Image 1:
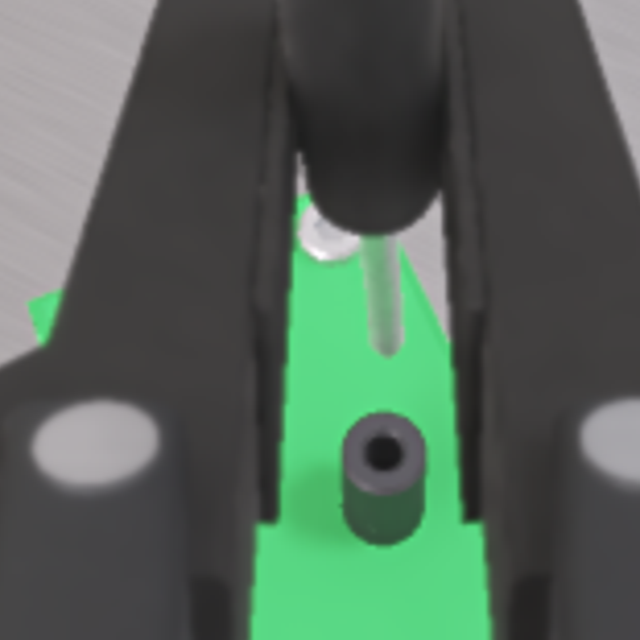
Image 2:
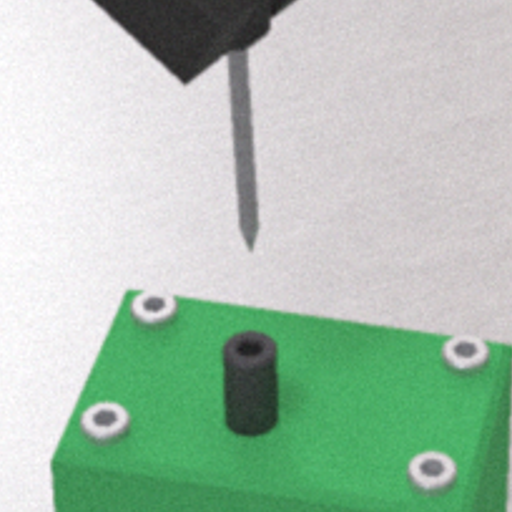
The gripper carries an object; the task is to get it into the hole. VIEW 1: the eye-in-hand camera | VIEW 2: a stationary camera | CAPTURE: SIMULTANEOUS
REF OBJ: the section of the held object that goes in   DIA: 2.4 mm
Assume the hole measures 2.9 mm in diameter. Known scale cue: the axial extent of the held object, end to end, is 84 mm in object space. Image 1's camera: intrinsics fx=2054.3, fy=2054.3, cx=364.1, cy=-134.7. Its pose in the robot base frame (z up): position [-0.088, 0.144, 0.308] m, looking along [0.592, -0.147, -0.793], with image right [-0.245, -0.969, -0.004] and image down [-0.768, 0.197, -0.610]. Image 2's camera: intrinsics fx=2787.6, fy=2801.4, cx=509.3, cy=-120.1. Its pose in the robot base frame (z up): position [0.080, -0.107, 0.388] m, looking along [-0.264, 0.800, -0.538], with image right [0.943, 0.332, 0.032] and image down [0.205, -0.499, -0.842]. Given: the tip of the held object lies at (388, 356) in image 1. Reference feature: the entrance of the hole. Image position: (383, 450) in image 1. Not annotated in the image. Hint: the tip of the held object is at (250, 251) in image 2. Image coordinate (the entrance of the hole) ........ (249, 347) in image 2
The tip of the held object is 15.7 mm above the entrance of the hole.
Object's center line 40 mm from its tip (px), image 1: (367, 106)
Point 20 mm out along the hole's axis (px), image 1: (385, 340)
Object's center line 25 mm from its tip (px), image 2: (238, 74)
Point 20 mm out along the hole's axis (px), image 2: (246, 220)
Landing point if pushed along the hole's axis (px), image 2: (253, 350)
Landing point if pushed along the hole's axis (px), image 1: (387, 441)
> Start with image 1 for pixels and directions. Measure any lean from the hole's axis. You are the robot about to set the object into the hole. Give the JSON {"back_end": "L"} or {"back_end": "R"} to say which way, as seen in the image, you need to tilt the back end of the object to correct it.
{"back_end": "R"}
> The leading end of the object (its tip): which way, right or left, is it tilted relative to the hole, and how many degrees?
Right, 2°
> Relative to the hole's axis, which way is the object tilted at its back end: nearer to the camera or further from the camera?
Nearer
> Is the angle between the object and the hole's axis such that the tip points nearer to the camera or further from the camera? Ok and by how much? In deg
Further, 4°
